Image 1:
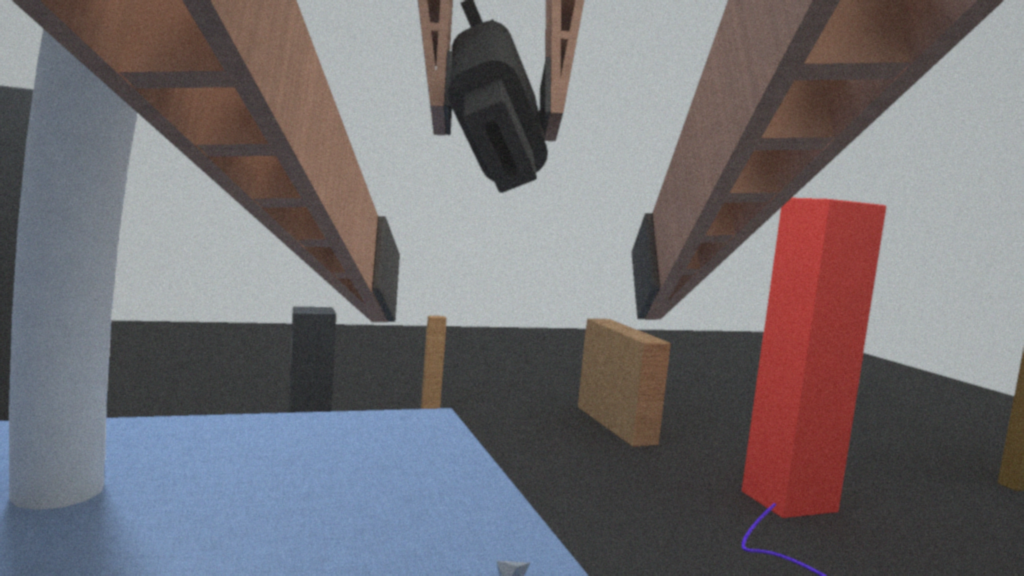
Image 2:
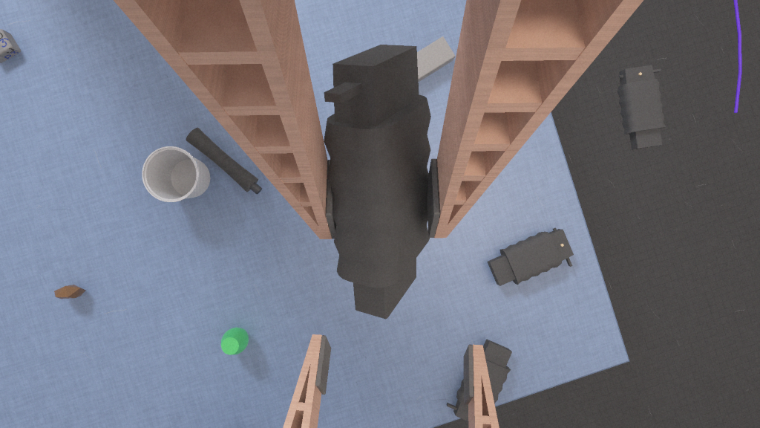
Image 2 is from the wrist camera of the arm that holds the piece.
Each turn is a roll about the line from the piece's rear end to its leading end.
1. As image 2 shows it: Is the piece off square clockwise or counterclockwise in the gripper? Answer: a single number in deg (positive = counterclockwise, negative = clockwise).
-26.2
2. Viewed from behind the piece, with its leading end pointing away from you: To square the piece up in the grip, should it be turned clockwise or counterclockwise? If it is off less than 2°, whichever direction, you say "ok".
counterclockwise
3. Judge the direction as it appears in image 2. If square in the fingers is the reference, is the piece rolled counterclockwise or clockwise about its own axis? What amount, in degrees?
26.2° clockwise
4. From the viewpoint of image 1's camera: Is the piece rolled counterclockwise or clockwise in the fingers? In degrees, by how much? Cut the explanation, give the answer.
26.2° counterclockwise
